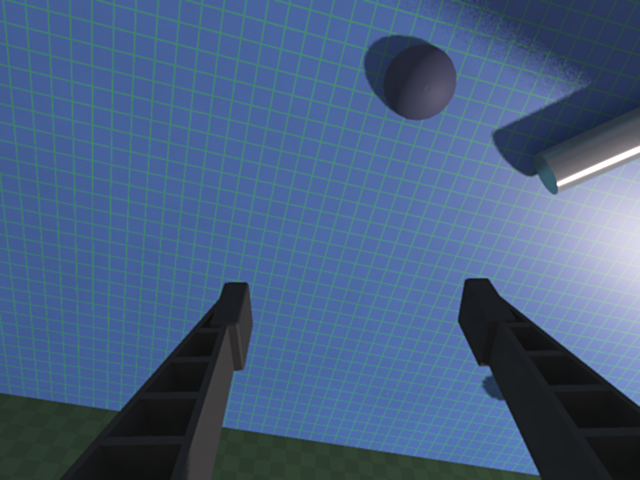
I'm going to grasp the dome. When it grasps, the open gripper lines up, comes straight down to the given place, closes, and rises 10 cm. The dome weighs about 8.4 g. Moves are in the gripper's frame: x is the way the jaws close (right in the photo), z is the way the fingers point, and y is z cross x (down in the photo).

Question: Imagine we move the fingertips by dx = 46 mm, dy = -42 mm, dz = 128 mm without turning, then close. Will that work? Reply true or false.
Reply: false

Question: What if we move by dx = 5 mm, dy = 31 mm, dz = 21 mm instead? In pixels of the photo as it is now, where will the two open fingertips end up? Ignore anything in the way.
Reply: (279, 339) and (442, 336)

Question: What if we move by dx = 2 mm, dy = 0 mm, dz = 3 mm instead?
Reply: (260, 298) and (464, 294)

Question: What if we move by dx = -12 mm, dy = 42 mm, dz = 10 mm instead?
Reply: (232, 387) and (399, 384)

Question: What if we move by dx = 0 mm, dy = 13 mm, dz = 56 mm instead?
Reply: (271, 247) and (412, 245)
